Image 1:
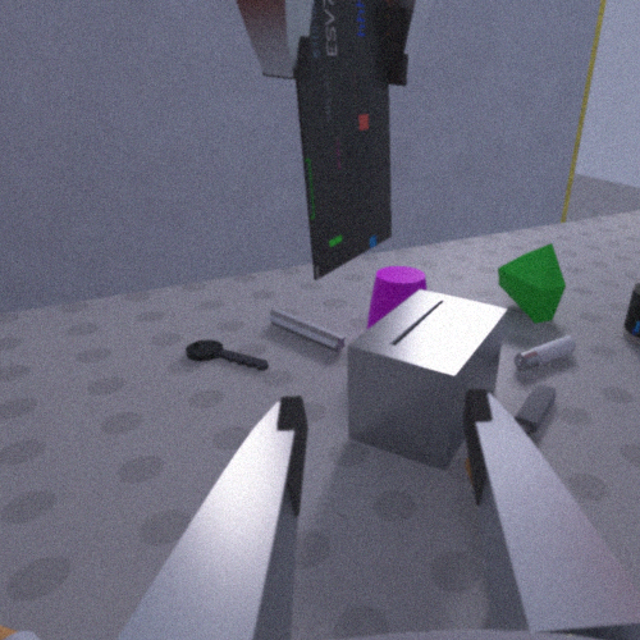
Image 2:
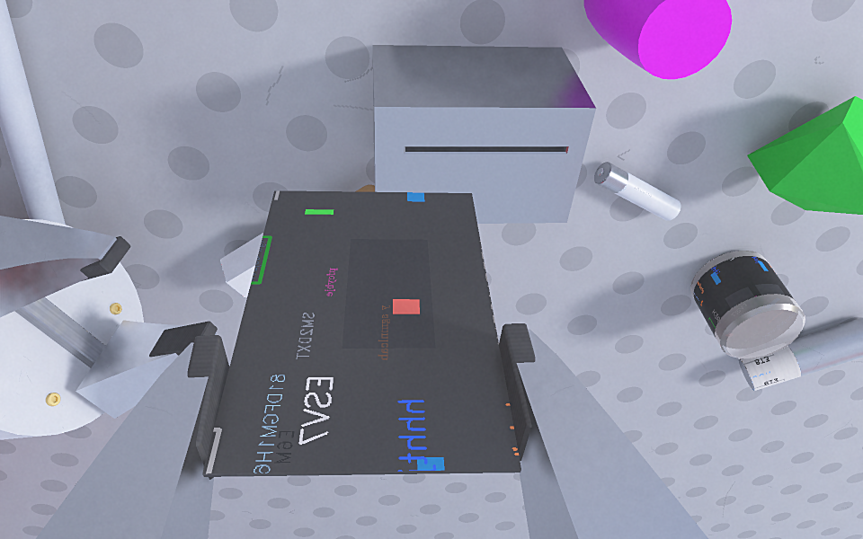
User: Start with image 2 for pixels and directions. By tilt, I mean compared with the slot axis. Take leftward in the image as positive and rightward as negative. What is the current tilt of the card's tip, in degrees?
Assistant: -2°
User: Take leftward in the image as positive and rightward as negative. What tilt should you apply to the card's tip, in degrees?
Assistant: 2°
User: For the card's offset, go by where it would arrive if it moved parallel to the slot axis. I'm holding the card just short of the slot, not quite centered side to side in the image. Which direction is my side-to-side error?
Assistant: Leftward.
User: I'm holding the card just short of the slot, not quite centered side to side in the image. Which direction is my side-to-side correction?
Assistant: Rightward.
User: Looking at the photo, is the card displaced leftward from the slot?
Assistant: Yes
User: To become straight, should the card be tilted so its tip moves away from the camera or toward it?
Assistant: It should be tilted so its tip moves toward the camera.
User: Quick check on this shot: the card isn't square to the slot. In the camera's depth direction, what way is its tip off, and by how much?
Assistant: Away from the camera, 2°
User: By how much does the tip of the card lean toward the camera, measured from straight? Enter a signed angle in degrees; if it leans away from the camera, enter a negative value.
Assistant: -2°
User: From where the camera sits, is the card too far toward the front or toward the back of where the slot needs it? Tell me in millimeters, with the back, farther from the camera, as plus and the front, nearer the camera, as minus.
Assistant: -17.6 mm
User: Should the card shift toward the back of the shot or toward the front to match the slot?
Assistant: Toward the back
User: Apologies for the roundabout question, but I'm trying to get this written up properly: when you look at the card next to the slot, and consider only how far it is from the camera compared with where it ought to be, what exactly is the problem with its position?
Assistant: It's too close to the camera
